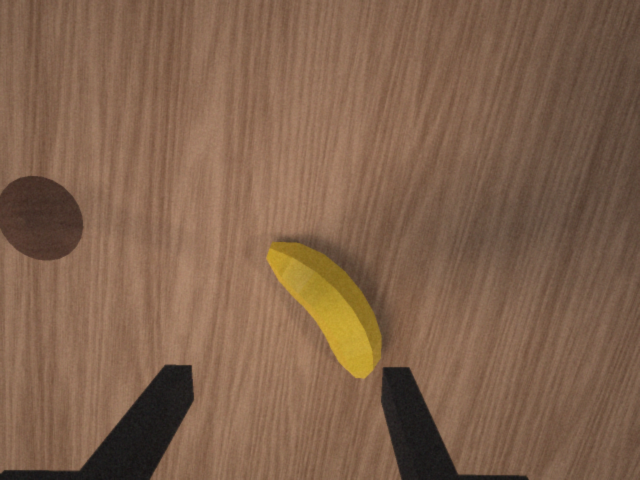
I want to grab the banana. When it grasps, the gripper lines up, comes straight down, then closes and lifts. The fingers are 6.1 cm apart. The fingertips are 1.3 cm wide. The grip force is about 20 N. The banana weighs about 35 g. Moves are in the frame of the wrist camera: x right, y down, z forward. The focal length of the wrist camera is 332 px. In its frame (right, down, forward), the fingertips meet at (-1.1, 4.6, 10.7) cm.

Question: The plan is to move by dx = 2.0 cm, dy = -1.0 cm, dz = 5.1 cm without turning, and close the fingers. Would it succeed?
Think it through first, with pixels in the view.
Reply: Open fingertips: (276, 315) and (404, 316)
Their height above the table: 2.7 cm
Way in: clear.
Between the pads: nothing. They close 0.2 cm short of it.
Answer: No
